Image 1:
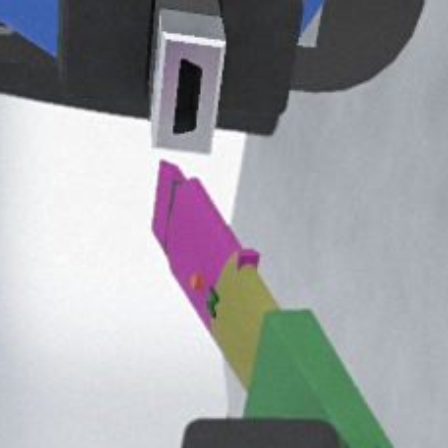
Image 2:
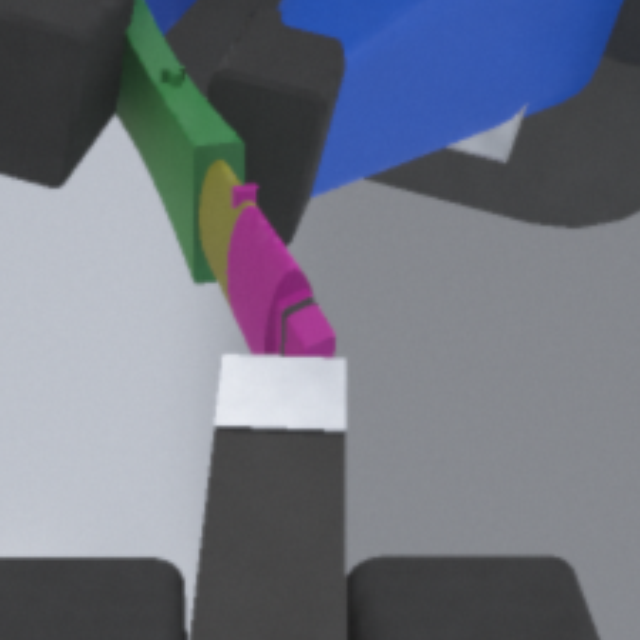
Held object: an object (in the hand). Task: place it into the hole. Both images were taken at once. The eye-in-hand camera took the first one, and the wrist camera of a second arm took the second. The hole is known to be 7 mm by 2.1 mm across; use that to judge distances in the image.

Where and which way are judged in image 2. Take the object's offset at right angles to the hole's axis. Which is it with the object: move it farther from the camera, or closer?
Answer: Move it closer to the camera, 3.6 mm.
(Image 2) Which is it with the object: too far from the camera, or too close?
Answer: Too far from the camera, 3.6 mm.
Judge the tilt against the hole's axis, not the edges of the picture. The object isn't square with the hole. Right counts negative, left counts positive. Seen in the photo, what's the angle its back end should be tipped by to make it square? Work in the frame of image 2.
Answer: -16°
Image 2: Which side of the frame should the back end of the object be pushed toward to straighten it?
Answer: Right
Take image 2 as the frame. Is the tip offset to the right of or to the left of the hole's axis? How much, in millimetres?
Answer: Right, 2.0 mm
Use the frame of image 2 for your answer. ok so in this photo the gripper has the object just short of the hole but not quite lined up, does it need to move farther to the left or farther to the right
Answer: farther to the left
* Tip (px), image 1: (164, 194)
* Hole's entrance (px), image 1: (187, 98)
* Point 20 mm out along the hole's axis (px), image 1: (198, 193)
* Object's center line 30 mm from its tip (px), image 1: (293, 400)
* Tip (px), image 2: (317, 389)
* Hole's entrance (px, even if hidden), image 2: (276, 450)
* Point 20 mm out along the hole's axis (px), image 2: (286, 278)
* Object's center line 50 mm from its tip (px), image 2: (156, 106)
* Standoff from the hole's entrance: 13.2 mm
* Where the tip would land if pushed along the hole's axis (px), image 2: (314, 513)
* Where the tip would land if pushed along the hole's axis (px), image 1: (160, 133)
